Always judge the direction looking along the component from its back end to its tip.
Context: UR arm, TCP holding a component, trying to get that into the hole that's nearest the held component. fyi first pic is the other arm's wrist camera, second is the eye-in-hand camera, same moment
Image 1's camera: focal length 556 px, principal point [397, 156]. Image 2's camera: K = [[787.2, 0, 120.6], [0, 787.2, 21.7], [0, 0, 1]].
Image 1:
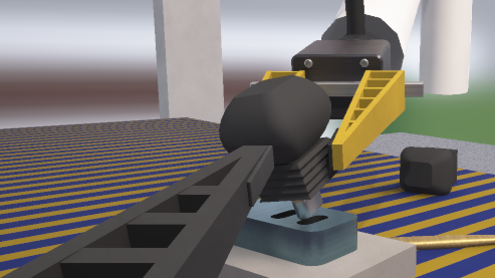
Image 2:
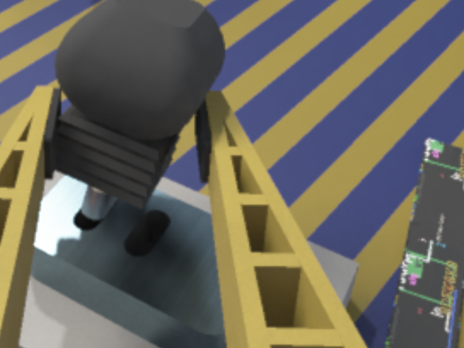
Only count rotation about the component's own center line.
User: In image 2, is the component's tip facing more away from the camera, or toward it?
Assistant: away
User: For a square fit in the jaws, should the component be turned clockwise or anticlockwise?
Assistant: anticlockwise
